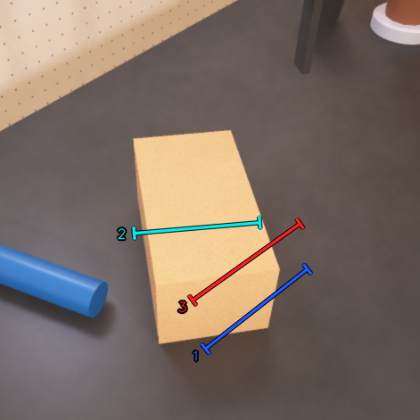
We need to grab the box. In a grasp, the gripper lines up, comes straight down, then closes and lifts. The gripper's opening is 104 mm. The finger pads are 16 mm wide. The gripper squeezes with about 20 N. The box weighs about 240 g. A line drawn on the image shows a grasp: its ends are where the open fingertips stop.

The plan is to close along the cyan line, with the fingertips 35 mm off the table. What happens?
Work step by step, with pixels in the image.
Open fingertips: (134, 233) and (259, 222)
Way in: clear.
The fingers overlap it by 38 mm from their tips.
Width at the pads: 85 mm
Once gripped, the pads press on it head-on.
Weight: about 240 g
Center of mass: (197, 228), 3 mm horizontally from the middle of where it's gripped
The pads can hold that.
Answer: It's held firmly, and lifts cleanly.
